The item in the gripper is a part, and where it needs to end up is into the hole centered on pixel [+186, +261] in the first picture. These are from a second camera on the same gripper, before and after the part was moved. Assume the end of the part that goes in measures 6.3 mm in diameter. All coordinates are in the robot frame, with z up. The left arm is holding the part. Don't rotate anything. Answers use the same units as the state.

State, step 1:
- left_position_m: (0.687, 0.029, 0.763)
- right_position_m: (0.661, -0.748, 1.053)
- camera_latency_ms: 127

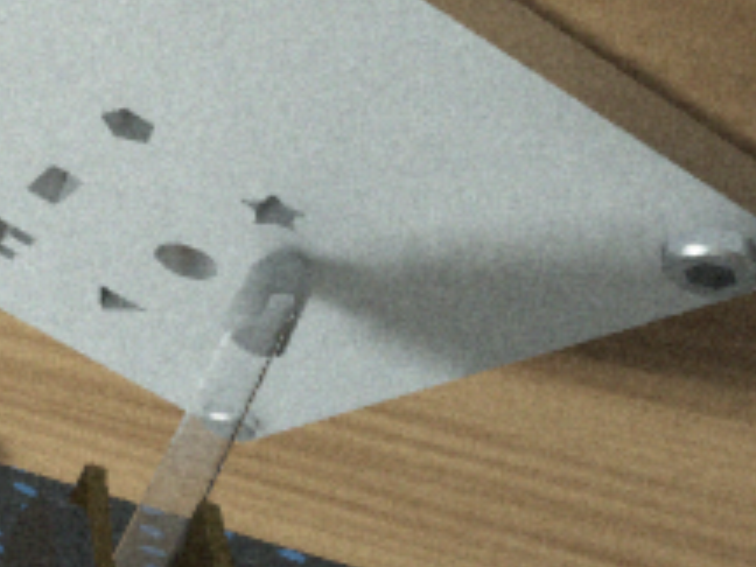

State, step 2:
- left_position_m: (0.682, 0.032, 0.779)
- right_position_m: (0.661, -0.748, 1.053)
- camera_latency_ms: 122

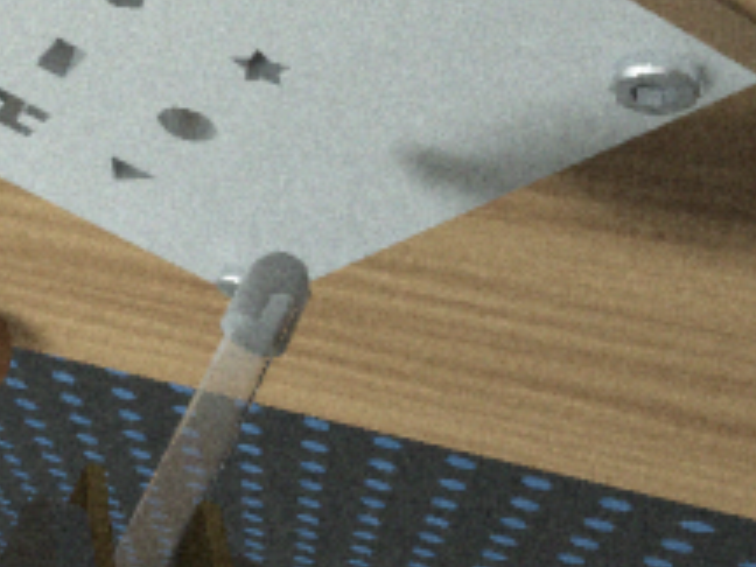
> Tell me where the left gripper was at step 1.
(0.687, 0.029, 0.763)
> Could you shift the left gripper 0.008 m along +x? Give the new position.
(0.690, 0.032, 0.779)
